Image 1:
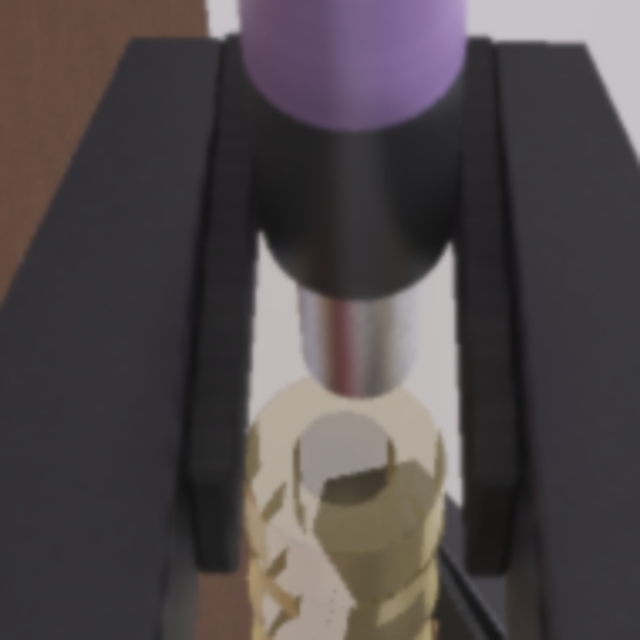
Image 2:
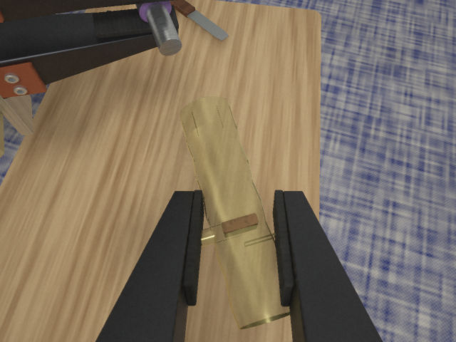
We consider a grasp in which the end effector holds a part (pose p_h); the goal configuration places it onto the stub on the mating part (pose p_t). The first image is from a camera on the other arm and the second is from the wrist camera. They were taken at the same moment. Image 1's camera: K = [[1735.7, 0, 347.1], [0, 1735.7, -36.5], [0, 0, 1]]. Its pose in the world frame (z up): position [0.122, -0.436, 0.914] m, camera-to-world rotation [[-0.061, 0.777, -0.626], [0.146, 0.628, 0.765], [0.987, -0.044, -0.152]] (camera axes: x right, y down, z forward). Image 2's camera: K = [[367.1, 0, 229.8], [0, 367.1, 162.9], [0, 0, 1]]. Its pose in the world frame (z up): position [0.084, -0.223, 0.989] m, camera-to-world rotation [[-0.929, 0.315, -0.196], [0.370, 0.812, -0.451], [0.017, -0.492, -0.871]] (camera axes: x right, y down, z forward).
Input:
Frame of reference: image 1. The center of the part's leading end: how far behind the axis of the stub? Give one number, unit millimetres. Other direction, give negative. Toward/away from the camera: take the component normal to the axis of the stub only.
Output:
3.1

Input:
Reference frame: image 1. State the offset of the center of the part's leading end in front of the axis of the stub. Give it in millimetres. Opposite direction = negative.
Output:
-3.1

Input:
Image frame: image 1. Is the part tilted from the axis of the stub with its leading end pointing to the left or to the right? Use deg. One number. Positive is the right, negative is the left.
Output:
1

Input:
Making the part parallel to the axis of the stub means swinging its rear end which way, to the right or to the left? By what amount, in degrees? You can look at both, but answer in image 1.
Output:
1 deg right

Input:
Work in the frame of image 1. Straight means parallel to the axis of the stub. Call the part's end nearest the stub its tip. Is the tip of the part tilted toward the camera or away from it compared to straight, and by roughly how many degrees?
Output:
Away from the camera, 5°

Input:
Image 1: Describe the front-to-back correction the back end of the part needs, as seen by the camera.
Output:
Leaning away from the camera
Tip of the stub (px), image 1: (360, 345)
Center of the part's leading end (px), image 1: (344, 457)
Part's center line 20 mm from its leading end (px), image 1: (343, 562)
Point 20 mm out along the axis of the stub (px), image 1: (362, 458)
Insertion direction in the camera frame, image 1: [-0.02, -0.63, -0.78]
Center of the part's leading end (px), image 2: (204, 110)
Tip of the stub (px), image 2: (170, 47)
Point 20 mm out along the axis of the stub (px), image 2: (189, 92)
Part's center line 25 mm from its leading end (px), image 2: (224, 177)
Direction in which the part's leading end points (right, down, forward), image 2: [-0.28, -0.90, 0.33]
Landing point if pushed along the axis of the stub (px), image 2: (179, 48)
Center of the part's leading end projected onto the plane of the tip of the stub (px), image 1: (338, 306)
